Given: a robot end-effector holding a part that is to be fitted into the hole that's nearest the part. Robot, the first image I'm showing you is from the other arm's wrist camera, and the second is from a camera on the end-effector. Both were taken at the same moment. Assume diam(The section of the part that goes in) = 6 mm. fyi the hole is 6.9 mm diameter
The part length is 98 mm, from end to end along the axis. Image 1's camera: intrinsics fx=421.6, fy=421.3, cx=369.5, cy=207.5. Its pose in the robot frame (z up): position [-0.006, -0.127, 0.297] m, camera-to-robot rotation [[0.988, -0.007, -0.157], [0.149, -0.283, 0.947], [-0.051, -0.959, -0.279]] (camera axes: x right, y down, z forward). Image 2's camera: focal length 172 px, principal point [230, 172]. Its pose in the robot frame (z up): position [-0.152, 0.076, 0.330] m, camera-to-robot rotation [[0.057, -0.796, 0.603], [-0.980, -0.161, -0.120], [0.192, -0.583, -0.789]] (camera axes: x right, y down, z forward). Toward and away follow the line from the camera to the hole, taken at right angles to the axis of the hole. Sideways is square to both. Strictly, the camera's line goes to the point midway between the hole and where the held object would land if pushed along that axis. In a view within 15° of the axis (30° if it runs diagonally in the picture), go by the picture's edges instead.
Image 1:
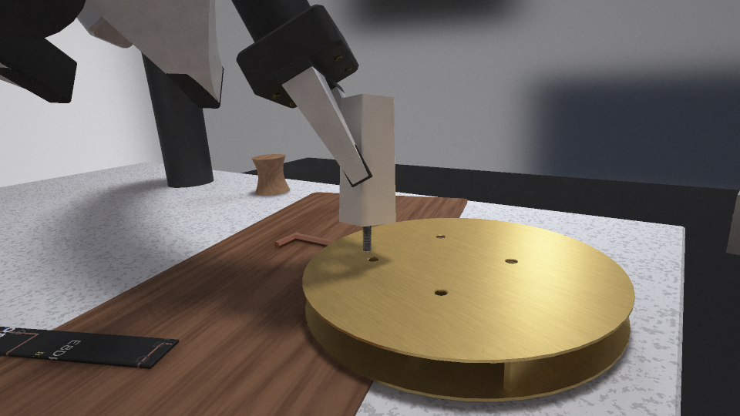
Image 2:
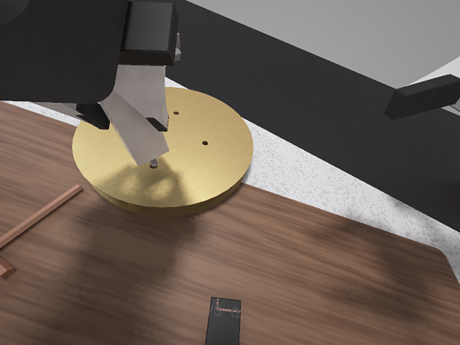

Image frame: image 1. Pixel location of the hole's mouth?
[373, 259]
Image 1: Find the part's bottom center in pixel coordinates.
[367, 251]
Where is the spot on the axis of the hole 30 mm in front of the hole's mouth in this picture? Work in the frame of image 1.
[371, 216]
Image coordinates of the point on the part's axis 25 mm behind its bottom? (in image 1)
[367, 213]
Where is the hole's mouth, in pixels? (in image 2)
[153, 165]
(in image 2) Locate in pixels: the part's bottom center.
[154, 164]
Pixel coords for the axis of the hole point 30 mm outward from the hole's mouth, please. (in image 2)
[148, 143]
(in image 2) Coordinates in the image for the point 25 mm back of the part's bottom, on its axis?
[145, 144]
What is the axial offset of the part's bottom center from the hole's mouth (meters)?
0.007 m
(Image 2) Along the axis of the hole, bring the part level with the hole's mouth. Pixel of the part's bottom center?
[155, 168]
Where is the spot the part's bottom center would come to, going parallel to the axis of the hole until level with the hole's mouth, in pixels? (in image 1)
[367, 260]
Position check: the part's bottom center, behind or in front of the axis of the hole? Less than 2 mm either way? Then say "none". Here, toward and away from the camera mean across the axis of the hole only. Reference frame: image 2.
in front
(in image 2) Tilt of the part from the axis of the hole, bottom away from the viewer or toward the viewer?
toward
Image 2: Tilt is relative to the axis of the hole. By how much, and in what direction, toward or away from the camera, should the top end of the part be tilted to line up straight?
6° toward the camera
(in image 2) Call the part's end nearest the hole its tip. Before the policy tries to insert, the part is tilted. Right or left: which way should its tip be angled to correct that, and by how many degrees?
Left, 8 degrees
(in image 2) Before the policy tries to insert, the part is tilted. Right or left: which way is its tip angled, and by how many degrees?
Right, 8 degrees
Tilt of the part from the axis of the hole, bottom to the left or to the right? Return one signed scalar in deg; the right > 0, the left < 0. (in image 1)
-3
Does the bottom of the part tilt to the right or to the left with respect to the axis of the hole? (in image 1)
left
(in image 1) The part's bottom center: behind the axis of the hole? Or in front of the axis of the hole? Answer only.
in front
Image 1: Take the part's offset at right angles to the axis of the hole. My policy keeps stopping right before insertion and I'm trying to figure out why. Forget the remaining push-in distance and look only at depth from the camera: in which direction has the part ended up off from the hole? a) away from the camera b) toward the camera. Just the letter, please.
b
